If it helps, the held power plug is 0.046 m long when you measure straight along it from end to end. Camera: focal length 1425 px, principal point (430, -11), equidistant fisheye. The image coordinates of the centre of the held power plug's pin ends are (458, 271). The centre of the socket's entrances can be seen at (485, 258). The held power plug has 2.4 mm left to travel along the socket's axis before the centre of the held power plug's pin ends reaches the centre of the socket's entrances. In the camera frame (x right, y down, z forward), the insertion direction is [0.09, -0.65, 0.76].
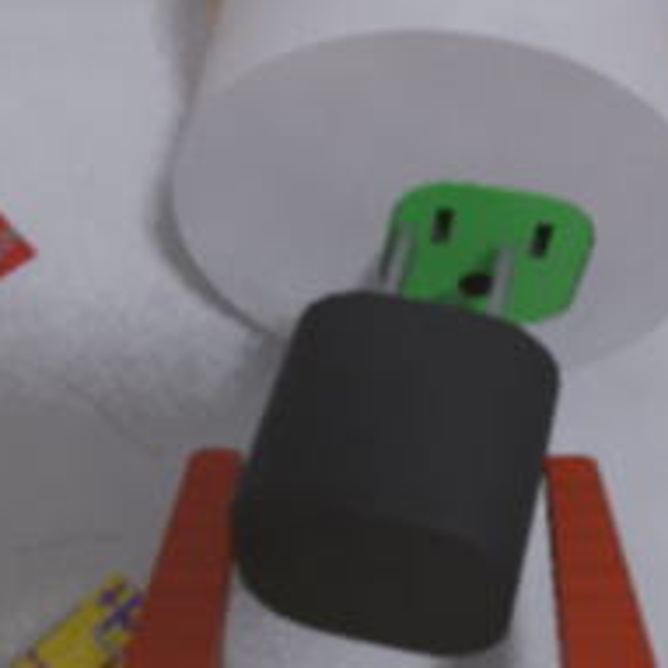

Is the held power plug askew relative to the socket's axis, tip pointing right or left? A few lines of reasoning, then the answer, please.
Tip at (458, 271)
30 mm back along its center line: (403, 464)
If it were straight, that would be at (438, 473)
The difference has a component of 35.1 px left
At about 8.7 px/mm, that's 35.1 / 8.7 = 4.0 mm
Its back end leans asin(4.0 / 30) = 8° that way, so its tip points right
=> Right

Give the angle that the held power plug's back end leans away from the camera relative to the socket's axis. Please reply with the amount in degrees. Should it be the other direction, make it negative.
-2

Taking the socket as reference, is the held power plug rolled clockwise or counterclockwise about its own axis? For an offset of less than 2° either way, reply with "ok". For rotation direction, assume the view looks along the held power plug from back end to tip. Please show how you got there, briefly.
Across its tip, its midline runs from (404, 261) to (512, 281)
Matched to the socket, that would run from (404, 257) to (511, 285)
So it's rolled about 6° counterclockwise
=> Counterclockwise

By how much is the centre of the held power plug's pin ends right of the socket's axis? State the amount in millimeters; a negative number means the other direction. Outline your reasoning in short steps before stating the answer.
Tip at (458, 271), socket at (485, 258)
Gap along the axis ≈ 2.4 mm
Pushed straight in, it lands at (459, 257)
Its miss has a component of 25.7 px left
Scale that way ≈ 7.74 px/mm
Offset = 25.7 / 7.74 = 3.3 mm
=> -3.3

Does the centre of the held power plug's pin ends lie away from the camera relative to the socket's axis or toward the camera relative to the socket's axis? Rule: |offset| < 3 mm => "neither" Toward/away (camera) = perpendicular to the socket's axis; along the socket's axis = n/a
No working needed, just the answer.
neither

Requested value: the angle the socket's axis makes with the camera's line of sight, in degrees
51°

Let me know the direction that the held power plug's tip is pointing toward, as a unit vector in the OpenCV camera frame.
[0.22, -0.61, 0.76]

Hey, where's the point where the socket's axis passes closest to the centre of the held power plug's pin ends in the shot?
(484, 272)
